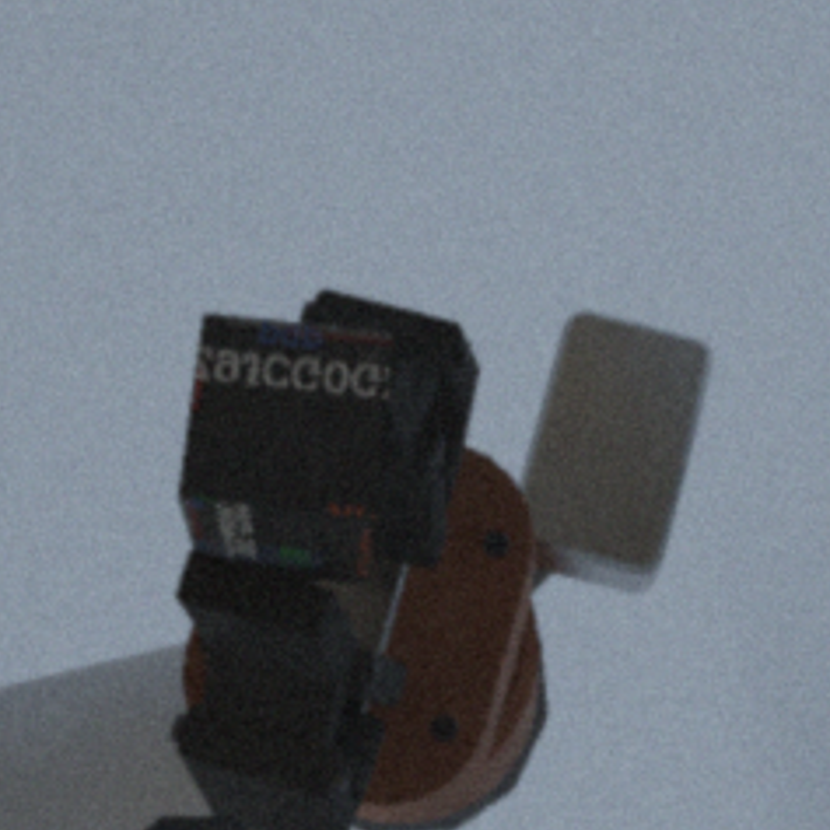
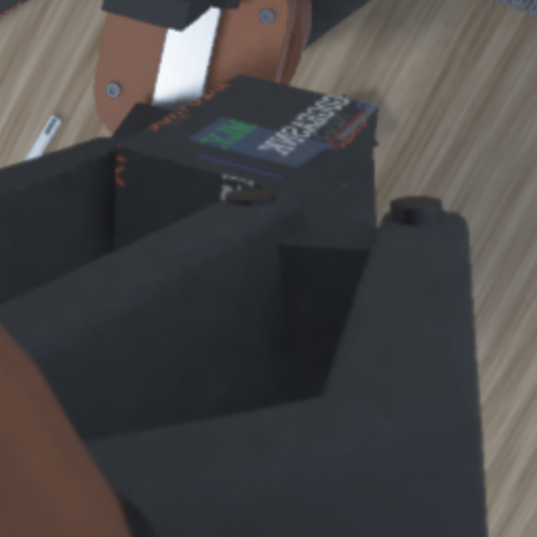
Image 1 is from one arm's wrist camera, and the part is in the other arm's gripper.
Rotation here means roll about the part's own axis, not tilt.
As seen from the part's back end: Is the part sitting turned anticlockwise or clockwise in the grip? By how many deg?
11 deg clockwise
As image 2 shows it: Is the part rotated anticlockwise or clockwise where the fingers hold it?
clockwise
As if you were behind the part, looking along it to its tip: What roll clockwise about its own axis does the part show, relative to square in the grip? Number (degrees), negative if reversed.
11
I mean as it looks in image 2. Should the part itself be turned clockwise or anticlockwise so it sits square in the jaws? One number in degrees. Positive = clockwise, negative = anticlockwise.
-11
